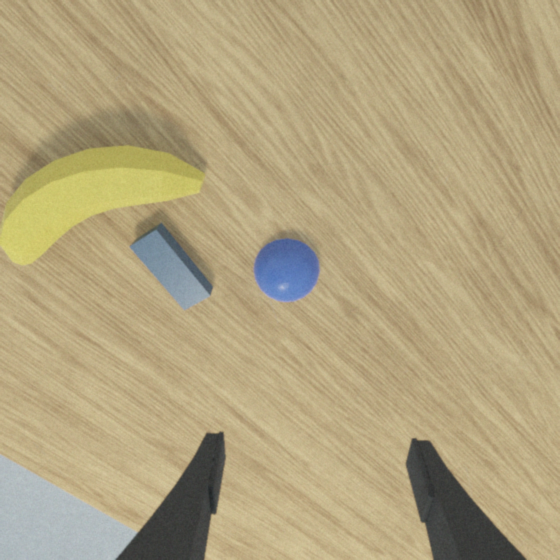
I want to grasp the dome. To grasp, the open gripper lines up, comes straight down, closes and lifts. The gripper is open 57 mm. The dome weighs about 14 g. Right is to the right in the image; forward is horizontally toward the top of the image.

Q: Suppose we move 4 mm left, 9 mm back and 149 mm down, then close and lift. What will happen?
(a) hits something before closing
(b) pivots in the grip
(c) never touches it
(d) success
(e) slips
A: e

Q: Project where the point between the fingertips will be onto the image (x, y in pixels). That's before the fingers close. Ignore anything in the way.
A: (298, 259)
